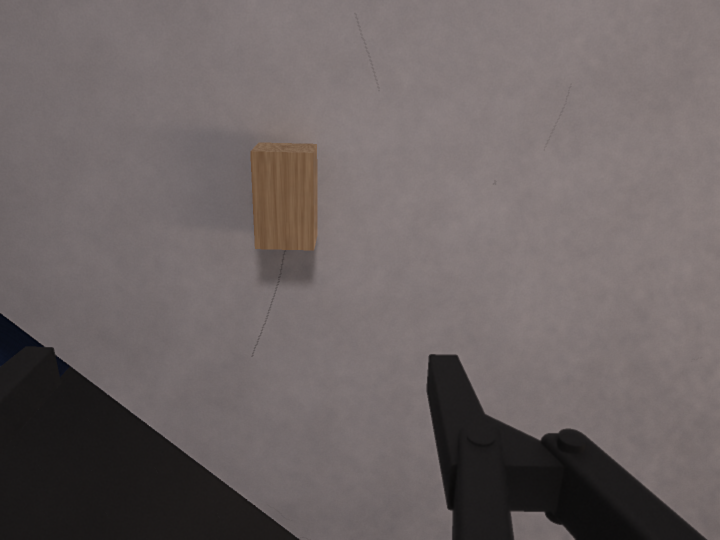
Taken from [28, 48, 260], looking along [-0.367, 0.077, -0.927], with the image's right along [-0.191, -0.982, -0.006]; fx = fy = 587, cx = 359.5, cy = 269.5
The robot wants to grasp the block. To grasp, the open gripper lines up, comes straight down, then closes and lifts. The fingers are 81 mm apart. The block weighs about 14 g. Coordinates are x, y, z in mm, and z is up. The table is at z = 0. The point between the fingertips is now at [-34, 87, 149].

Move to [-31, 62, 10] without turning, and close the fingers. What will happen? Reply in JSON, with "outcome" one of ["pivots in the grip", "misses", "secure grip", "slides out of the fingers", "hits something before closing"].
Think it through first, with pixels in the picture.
Open fingertips: [264, 182] and [450, 186]
Their height above the table: 10 mm
Way in: a finger hits the block at [252, 199].
Answer: {"outcome": "hits something before closing"}
